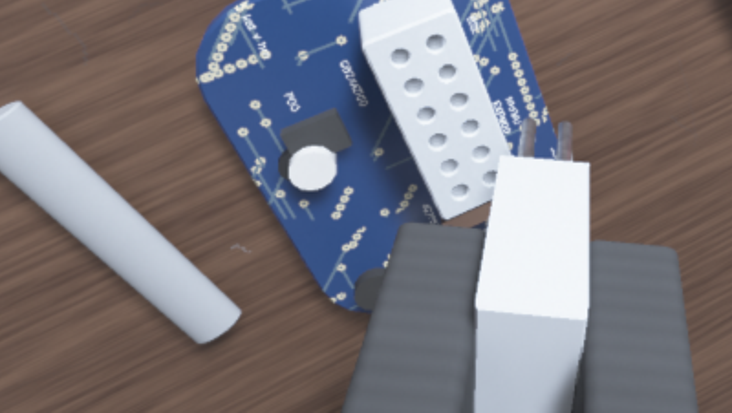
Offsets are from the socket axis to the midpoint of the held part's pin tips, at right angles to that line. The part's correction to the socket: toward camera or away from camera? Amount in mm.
Toward camera, 14.0 mm.
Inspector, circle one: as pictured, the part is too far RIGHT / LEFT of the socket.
Right
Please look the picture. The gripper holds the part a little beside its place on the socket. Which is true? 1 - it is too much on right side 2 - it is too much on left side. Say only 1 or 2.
1
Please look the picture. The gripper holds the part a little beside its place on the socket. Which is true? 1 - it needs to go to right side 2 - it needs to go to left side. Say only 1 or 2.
2
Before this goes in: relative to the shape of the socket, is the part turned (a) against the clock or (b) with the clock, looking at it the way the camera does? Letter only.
b
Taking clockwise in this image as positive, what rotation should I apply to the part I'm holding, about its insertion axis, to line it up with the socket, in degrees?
-19°
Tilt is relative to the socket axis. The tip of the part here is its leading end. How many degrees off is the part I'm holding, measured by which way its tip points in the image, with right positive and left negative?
21°
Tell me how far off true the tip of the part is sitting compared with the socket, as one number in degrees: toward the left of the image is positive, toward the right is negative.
-21°
